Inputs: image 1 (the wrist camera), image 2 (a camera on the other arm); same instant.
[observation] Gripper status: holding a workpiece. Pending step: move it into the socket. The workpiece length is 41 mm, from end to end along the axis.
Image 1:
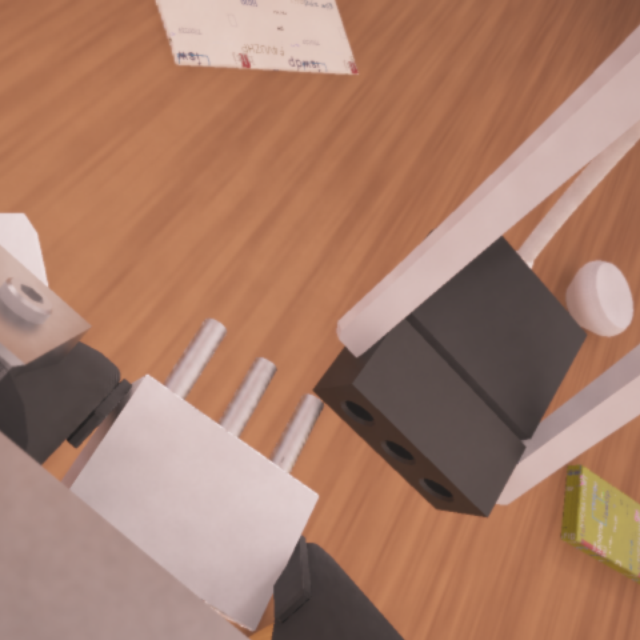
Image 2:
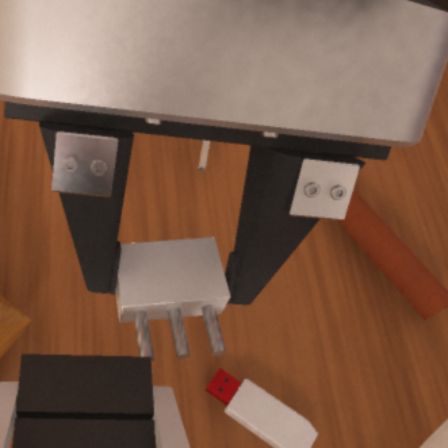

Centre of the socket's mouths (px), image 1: (397, 452)
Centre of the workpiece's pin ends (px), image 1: (265, 364)
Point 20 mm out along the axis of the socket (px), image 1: (344, 536)
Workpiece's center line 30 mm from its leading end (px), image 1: (183, 507)
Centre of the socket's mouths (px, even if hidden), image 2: (85, 366)
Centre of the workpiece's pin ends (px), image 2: (183, 356)
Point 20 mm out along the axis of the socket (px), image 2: (86, 311)
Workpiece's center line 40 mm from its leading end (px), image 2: (162, 253)
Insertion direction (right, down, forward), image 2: [0.00, 0.80, -0.60]
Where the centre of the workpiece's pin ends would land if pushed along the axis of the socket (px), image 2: (184, 371)
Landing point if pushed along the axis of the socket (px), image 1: (281, 345)

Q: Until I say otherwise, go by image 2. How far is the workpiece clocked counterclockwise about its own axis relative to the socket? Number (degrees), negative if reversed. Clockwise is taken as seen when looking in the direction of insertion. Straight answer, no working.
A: -1

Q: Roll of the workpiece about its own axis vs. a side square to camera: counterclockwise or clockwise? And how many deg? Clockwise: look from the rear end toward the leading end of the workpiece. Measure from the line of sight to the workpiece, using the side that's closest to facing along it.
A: Counterclockwise, 14 degrees

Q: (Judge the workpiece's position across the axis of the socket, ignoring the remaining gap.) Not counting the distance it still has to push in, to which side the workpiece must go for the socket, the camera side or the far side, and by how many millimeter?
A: To the camera side, 6.0 mm.

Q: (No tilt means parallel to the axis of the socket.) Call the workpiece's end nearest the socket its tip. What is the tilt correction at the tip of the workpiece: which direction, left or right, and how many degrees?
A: Left, 6°

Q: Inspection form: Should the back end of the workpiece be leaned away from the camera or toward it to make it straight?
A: The back end should be leaned 6° away from the camera.

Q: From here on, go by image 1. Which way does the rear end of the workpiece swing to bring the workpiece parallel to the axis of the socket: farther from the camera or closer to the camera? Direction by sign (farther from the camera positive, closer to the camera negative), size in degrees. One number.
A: 2

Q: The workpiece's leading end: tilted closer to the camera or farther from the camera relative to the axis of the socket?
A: Farther
